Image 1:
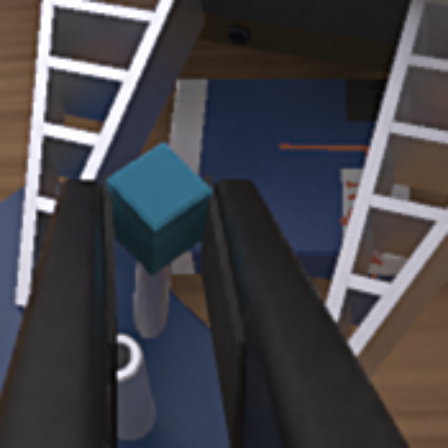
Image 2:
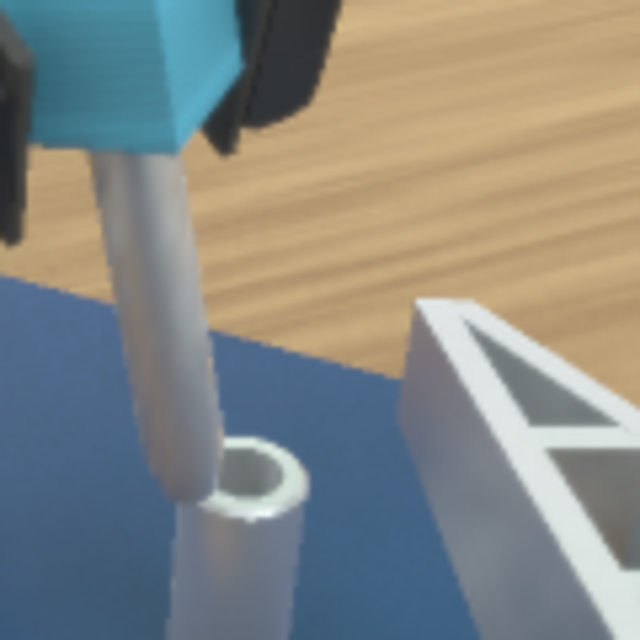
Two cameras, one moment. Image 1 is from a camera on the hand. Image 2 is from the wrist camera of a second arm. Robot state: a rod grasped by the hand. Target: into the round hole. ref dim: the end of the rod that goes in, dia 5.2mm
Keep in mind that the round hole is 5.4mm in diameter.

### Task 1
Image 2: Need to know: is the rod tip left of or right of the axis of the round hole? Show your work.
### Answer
Tip at (189, 486), round hole at (243, 472)
Gap along the axis ≈ 2.9 mm
Pushed straight in, it lands at (187, 521)
Its miss has a component of 52.0 px left
Scale that way ≈ 15.47 px/mm
Offset = 52.0 / 15.47 = 3.4 mm
So: left

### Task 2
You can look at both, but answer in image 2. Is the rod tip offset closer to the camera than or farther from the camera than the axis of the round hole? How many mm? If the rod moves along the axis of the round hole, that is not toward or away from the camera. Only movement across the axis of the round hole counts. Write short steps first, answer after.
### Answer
Image 2: tip at (189, 486), round hole at (243, 472)
Image 1: tip at (149, 328), round hole at (115, 356)
Let g be the gap along the axis, d the offset away from image 2's camera, and s the offset to the right in image 2
s ≈ -3.4 mm
In image 2 it looks -1.2 mm out along the axis: 0.78 g + 0.63 d + 0.01 s = -1.2
In image 1 it looks 2.7 mm out along the axis: 0.55 g - 0.57 d + 0.61 s = 2.7
Solving: g = 3.0 mm, d = -5.5 mm
So: closer, 5.5 mm

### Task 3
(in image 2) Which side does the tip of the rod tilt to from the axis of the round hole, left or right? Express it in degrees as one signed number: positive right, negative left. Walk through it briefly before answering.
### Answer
Tip at (189, 486)
30 mm back along its center line: (119, 59)
If it were straight, that would be at (220, 53)
The difference has a component of 101.0 px left
At about 18.77 px/mm, that's 101.0 / 18.77 = 5.4 mm
Its top leans asin(5.4 / 30) = 10° that way, so its tip points right
So: 10
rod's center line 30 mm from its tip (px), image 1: (157, 220)
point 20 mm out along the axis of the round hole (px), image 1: (96, 279)
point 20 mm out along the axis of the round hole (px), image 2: (267, 214)
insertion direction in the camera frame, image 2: [0.03, 0.82, 0.57]
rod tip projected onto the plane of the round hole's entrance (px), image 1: (151, 338)

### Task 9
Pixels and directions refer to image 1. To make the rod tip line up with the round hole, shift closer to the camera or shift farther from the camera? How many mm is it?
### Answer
closer, 1.5 mm

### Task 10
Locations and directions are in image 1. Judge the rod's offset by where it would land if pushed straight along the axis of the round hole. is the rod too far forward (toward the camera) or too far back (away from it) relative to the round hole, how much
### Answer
too far back, 1.5 mm
